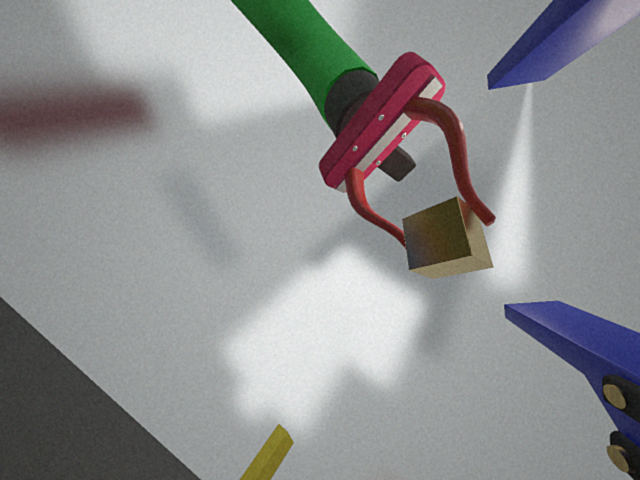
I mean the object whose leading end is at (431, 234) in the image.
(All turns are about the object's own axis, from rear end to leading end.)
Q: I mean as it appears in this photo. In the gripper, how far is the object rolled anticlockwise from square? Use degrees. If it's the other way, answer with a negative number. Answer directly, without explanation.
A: -18
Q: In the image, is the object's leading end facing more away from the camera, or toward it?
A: toward
